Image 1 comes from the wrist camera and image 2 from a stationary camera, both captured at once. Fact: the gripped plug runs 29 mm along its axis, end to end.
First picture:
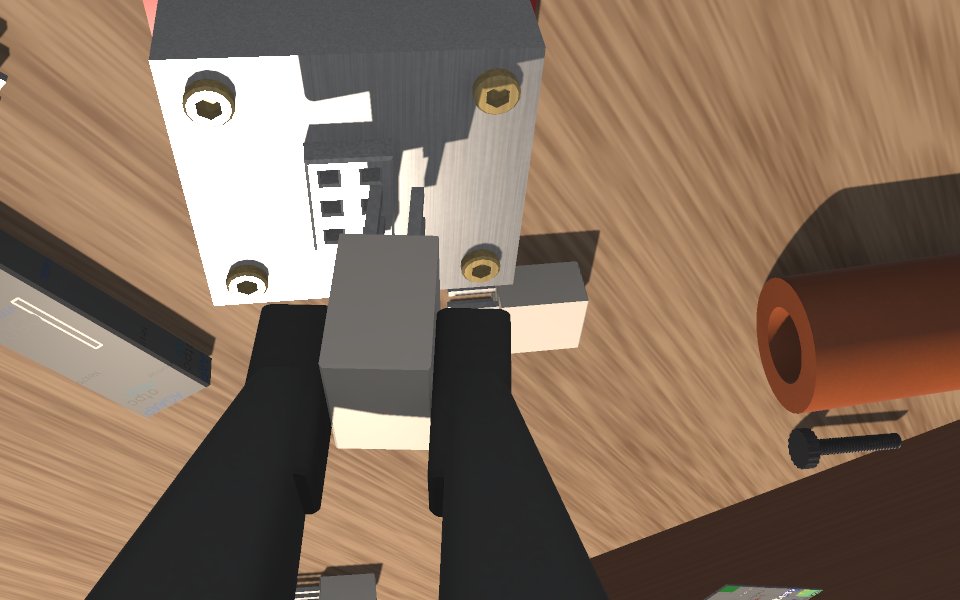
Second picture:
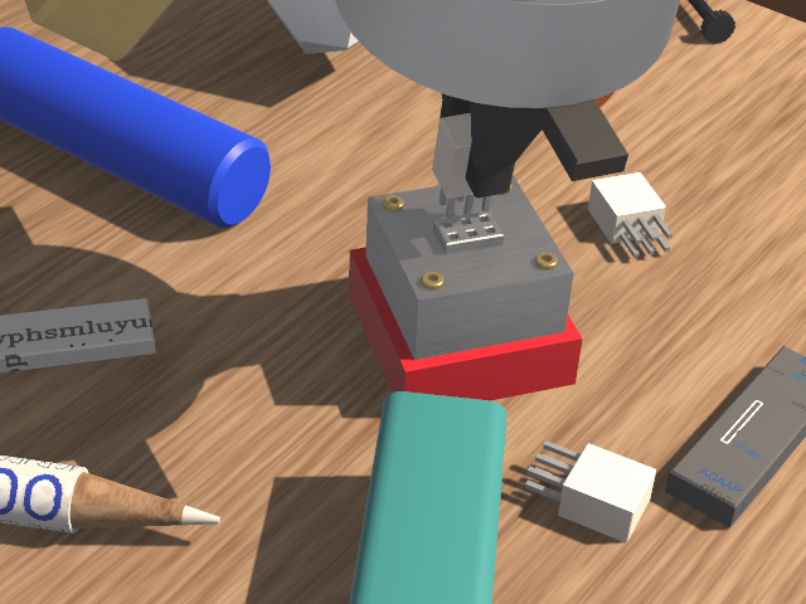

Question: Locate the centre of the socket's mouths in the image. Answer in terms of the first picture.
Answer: (352, 207)

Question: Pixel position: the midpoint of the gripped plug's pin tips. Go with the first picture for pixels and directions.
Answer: (399, 220)

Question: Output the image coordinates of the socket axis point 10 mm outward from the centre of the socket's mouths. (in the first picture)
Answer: (356, 265)

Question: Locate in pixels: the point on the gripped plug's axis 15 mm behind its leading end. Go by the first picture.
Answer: (390, 312)

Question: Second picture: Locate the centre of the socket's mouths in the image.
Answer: (468, 226)

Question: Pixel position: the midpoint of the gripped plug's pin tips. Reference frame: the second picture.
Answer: (463, 206)

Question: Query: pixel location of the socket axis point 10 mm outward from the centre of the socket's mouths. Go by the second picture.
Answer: (471, 196)

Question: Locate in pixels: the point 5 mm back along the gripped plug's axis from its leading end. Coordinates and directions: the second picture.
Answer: (466, 193)

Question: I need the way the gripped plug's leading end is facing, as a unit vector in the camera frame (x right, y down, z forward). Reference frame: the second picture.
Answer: [-0.10, 0.65, 0.76]

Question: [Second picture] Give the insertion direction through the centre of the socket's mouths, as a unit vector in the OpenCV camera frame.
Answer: [-0.04, 0.76, 0.65]

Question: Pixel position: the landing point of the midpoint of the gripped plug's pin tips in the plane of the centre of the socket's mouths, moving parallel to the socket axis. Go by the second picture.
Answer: (463, 213)

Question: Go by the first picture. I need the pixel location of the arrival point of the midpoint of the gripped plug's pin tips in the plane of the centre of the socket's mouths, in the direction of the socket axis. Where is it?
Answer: (397, 207)

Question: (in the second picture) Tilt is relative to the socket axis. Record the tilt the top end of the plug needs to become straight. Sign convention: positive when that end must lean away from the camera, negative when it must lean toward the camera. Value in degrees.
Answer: 8°

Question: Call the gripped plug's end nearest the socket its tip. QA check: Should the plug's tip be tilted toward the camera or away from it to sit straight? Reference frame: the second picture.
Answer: The tip should be tilted 8° toward the camera.

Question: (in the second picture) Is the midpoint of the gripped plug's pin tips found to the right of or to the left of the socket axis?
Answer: left

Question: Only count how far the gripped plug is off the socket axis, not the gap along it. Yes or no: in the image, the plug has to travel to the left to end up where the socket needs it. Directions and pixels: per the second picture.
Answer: No

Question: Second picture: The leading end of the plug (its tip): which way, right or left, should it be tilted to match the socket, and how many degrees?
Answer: Right, 4°

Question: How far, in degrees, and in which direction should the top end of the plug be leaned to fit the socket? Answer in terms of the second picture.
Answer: 4° to the left

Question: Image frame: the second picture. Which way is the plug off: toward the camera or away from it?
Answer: Away from the camera, 6 mm.

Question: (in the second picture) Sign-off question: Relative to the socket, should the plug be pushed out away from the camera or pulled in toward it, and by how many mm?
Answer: In toward the camera, 6 mm

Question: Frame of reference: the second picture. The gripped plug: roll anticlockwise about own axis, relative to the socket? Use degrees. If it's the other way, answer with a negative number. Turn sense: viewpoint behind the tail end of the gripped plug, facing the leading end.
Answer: 2

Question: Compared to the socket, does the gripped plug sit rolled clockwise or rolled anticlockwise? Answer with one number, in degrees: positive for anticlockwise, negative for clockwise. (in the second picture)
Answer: 2

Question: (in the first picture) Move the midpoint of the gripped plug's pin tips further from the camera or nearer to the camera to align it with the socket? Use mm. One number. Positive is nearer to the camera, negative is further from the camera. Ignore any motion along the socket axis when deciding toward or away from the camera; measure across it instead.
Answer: 1

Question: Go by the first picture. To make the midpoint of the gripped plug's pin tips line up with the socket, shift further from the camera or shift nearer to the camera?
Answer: nearer
